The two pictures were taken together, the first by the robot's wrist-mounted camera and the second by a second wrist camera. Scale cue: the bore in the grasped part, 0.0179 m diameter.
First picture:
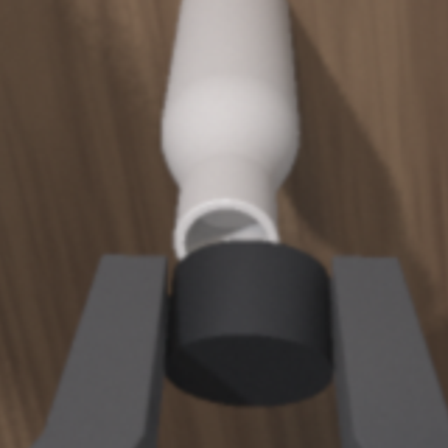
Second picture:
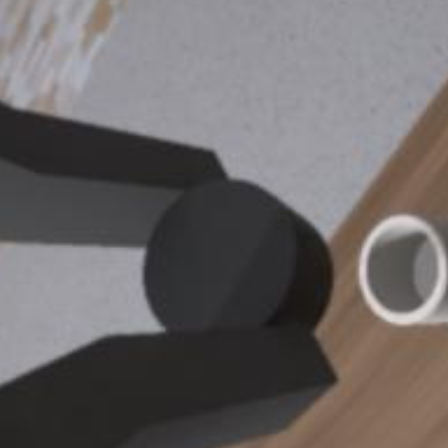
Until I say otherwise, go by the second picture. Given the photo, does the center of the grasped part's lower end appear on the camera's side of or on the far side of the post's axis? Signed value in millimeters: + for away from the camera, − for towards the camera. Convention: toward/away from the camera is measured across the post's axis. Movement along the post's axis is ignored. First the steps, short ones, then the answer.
The second picture: leading end at (262, 283), post at (401, 268)
The first picture: leading end at (250, 279), post at (226, 243)
Let g be the gap along the axis, d the offset away from the second picture's camera, and s the offset downward in the second picture
s ≈ 2.9 mm
In the second picture it looks 19.5 mm out along the axis: 0.59 g + 0.81 d - 0.02 s = 19.5
In the first picture it looks 4.7 mm out along the axis: 0.62 g - 0.63 d - 0.48 s = 4.7
Solving: g = 19.7 mm, d = 9.8 mm
Final answer: 9.8
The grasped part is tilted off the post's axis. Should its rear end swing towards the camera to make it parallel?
no
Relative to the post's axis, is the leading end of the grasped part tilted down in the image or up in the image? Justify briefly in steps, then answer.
Leading end at (262, 283)
10 mm back along its center line: (228, 266)
If it were straight, that would be at (208, 282)
The difference has a component of 16.4 px up in the image
At about 7.58 px/mm, that's 16.4 / 7.58 = 2.2 mm
Its rear end leans asin(2.2 / 10) = 13° that way, so its leading end points down in the image
Final answer: down
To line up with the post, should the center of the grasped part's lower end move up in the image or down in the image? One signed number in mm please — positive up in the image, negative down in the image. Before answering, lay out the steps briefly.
Leading end at (262, 283), post at (401, 268)
Gap along the axis ≈ 19.9 mm
Pushed straight on, it lands at (351, 285)
Its miss has a component of 18.4 px down in the image
Scale that way ≈ 6.37 px/mm
Offset = 18.4 / 6.37 = 2.9 mm
Final answer: 2.9
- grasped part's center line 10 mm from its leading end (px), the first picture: (248, 349)
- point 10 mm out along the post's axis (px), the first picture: (224, 285)
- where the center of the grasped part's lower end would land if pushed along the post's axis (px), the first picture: (250, 195)
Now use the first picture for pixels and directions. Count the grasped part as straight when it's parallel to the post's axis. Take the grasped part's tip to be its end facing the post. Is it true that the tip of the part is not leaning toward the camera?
No
